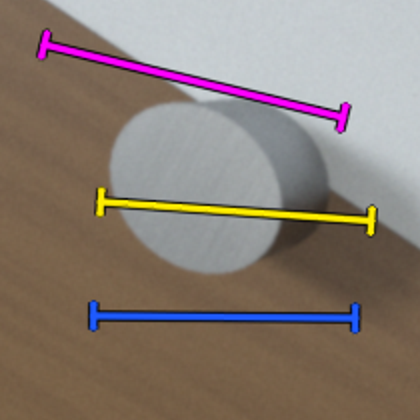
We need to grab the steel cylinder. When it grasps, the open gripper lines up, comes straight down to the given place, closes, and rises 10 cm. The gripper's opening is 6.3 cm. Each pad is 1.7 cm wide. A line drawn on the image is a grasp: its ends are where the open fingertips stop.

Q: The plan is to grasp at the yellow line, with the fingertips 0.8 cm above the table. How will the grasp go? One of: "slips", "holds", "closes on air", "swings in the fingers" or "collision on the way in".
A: holds
